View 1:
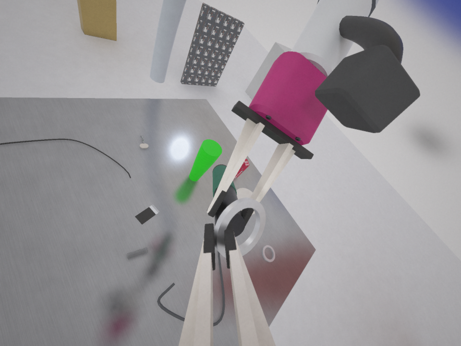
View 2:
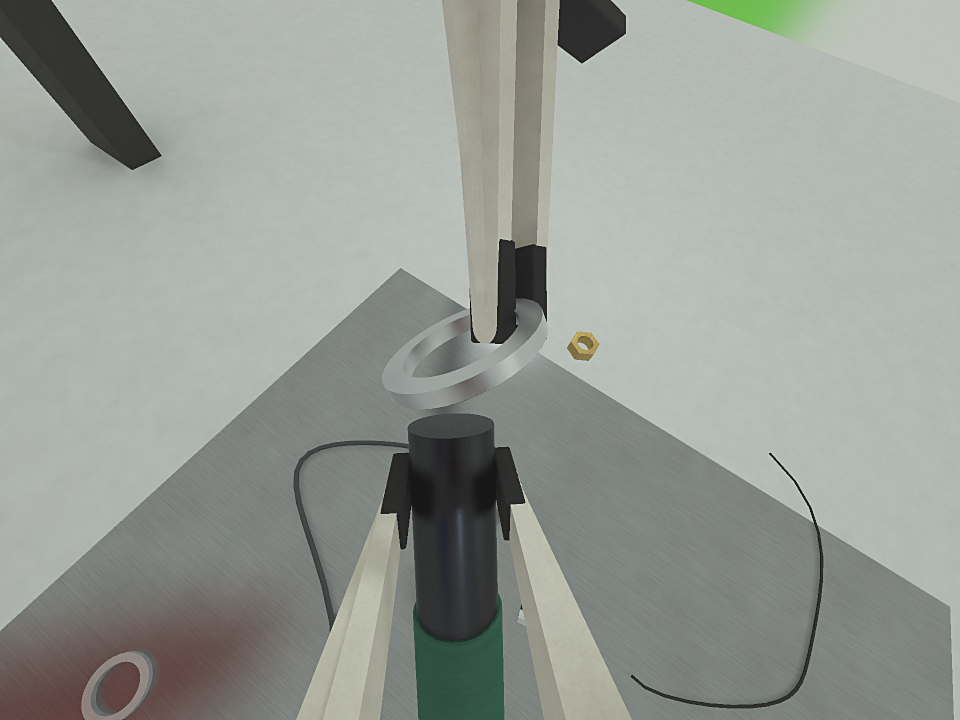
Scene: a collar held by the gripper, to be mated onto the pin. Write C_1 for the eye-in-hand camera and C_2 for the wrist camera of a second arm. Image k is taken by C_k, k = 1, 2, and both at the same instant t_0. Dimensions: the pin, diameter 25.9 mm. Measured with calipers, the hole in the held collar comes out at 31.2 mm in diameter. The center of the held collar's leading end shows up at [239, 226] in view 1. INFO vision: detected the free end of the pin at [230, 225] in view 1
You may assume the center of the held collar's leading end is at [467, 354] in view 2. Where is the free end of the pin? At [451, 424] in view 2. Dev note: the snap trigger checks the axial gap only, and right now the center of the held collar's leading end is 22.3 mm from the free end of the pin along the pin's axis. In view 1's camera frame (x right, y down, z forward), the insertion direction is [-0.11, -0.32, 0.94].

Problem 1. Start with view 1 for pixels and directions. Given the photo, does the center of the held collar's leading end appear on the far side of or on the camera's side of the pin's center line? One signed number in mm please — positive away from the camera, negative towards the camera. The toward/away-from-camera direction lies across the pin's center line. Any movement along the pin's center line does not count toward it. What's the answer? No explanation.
-14.2
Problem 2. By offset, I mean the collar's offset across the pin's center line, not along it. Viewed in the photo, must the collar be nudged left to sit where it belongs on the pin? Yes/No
Yes
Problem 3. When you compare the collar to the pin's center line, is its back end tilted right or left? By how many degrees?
29.5° right
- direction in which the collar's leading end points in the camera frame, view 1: [-0.59, -0.22, 0.78]
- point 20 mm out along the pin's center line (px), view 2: [448, 358]
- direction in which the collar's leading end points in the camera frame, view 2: [0.38, 0.82, 0.43]
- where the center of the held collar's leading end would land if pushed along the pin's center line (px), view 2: [469, 440]
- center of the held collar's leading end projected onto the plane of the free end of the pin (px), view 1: [235, 209]
